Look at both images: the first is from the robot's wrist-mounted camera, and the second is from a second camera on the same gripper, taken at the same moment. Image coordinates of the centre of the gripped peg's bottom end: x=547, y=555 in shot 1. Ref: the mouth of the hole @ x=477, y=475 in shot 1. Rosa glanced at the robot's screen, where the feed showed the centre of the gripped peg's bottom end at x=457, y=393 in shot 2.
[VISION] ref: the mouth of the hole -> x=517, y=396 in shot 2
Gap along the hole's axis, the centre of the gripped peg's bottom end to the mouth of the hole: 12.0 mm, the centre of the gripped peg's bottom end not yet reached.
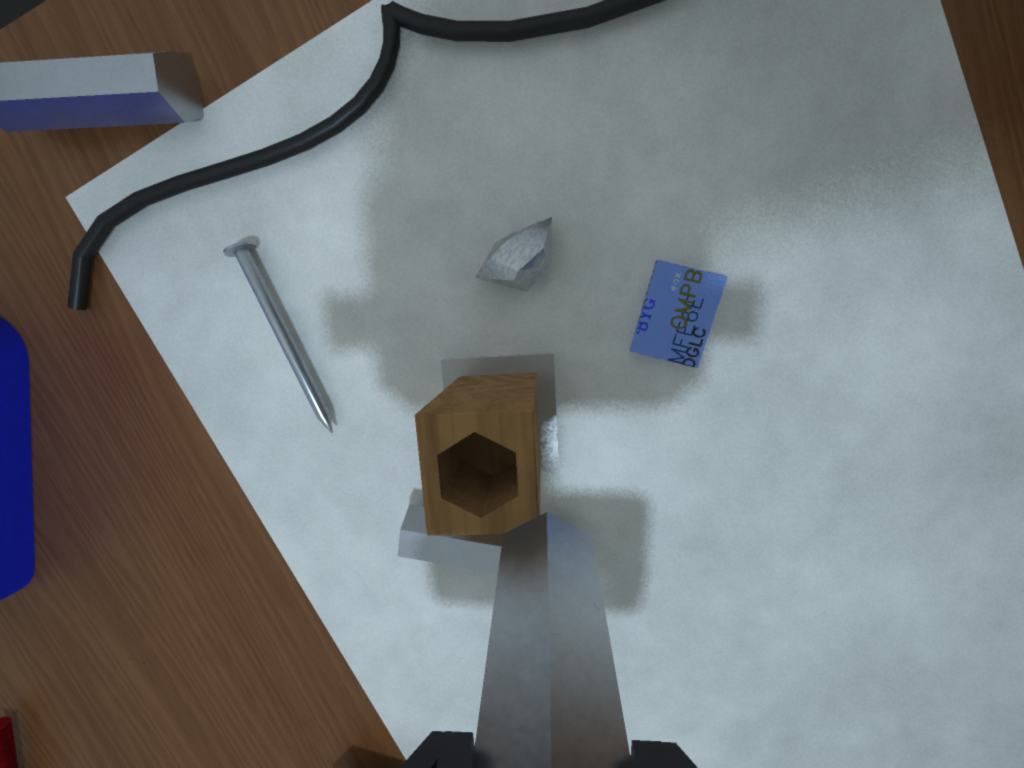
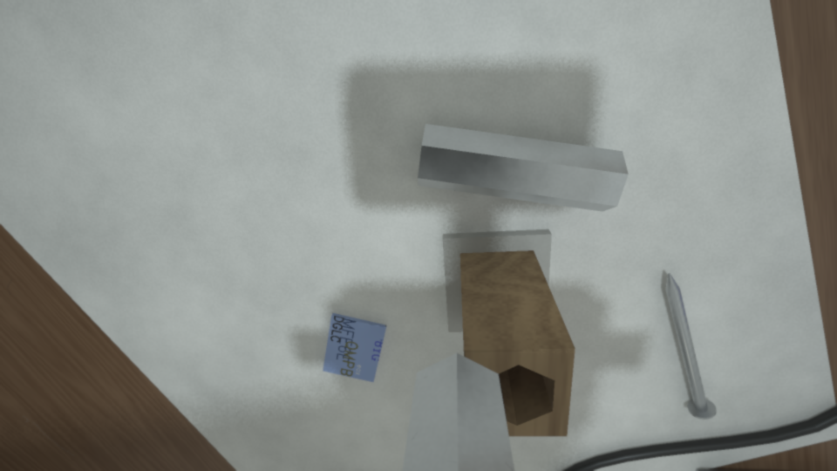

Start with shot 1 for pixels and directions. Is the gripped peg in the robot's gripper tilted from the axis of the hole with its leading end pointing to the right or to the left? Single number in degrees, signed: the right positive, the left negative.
-1
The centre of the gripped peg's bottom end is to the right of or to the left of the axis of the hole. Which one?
Right
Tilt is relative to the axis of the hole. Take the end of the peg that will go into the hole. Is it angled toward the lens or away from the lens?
Toward the lens
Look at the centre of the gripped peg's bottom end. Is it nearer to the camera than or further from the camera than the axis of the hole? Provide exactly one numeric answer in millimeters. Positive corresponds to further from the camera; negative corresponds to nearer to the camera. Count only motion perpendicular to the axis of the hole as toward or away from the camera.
9.8
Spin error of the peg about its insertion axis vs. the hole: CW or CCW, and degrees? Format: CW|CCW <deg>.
CW 2
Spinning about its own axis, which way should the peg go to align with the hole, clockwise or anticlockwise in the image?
It should go anticlockwise.
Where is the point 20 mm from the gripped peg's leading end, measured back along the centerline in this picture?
x=549, y=637
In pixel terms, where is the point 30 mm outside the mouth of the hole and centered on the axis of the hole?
x=451, y=545
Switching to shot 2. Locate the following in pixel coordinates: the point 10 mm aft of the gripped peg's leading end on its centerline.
x=457, y=425
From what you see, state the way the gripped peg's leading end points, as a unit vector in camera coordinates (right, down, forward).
[0.08, -0.28, 0.96]
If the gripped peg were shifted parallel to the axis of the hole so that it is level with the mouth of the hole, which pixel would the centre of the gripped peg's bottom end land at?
x=456, y=357
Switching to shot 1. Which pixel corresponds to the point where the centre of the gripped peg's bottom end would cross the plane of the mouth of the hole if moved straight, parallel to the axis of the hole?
x=546, y=526
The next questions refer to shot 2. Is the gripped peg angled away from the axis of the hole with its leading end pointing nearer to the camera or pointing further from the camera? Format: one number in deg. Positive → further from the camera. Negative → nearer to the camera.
7
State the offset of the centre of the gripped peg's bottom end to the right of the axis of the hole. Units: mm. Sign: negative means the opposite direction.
-14.5
